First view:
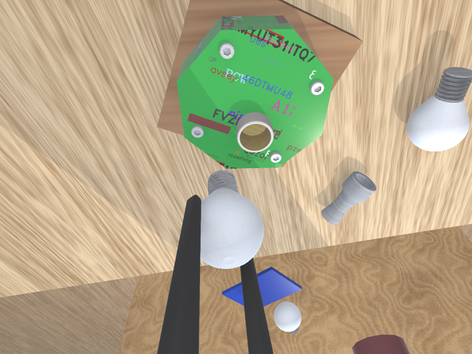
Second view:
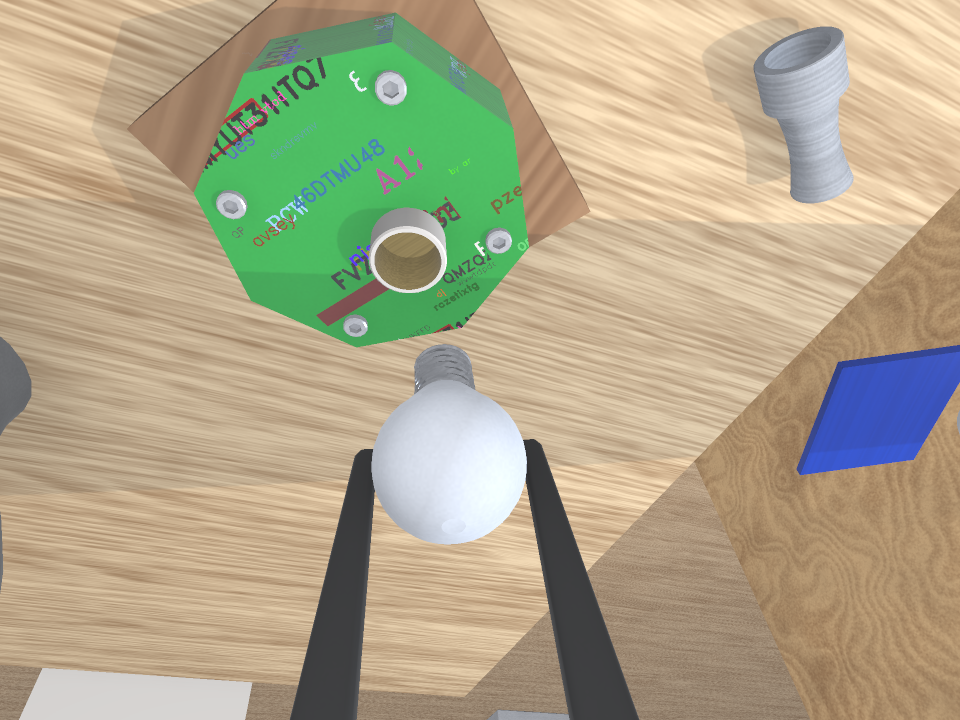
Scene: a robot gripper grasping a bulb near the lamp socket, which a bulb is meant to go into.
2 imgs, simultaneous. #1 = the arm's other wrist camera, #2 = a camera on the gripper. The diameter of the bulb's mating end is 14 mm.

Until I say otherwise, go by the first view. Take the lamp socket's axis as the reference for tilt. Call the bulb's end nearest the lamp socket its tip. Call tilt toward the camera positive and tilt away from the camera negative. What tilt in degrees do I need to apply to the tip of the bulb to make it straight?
+2°
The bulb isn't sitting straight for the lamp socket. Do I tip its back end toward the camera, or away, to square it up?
Away
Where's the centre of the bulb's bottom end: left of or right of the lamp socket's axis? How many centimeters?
Left, 1.7 cm
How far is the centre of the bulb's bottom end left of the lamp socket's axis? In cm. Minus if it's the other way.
+1.7
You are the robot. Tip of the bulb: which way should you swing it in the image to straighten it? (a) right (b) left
a
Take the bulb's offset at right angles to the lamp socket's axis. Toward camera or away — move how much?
19 mm toward the camera.
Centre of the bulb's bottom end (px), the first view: [221, 180]
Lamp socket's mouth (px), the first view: [255, 137]
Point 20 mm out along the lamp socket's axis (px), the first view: [259, 163]
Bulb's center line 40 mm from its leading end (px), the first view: [227, 245]
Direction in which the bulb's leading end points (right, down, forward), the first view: [-0.09, -0.60, 0.79]
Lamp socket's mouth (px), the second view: [408, 262]
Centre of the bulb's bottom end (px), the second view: [443, 366]
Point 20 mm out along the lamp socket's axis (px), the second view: [406, 316]
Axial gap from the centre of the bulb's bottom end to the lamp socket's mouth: 0.8 cm
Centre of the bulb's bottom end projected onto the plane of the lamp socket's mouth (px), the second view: [442, 345]
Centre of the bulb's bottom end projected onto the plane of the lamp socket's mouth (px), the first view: [222, 171]
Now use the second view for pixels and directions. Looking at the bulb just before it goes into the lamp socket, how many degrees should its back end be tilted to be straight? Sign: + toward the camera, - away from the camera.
-5°
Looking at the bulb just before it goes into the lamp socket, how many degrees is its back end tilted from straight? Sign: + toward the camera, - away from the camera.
+5°
